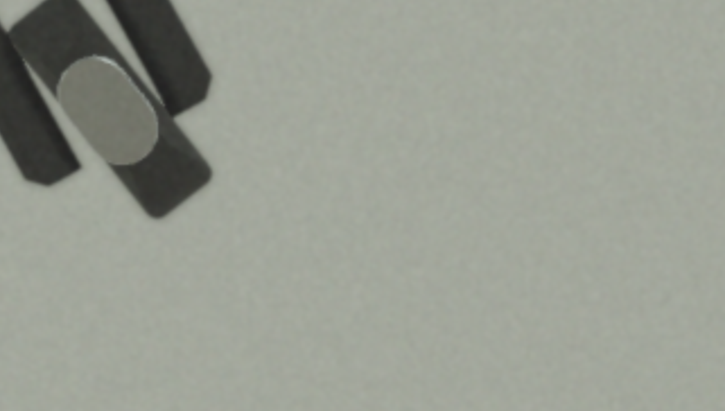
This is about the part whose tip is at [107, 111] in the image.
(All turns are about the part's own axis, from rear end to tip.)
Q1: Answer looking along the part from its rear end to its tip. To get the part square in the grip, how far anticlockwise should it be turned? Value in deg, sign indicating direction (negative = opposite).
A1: 9
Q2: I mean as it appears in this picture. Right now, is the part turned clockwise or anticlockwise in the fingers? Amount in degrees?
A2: 9° anticlockwise
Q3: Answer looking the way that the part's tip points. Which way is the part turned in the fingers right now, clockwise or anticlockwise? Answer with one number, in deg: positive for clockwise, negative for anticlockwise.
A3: 9
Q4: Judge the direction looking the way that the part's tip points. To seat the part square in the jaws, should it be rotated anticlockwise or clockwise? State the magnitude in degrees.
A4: 9° anticlockwise
